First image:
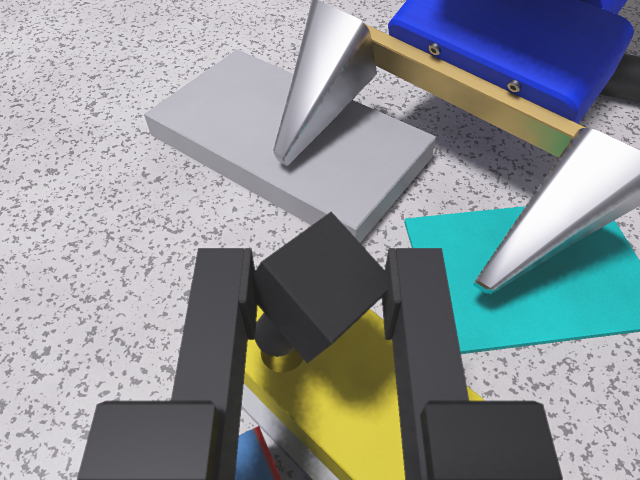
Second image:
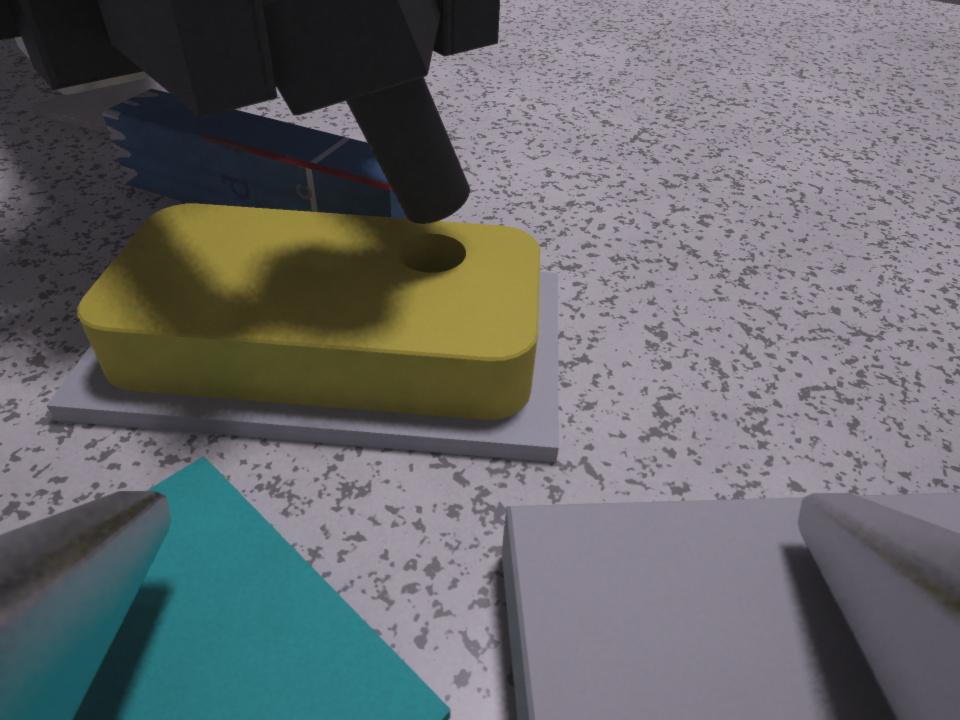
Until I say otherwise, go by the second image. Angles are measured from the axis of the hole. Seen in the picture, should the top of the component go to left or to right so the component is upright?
right
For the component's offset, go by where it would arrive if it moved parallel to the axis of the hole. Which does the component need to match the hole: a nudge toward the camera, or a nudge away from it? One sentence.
It needs a nudge toward the camera.
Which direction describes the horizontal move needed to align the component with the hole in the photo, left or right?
Left
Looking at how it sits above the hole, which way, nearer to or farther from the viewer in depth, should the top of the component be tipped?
Away from the viewer
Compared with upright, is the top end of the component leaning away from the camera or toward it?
toward
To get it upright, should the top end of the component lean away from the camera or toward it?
away
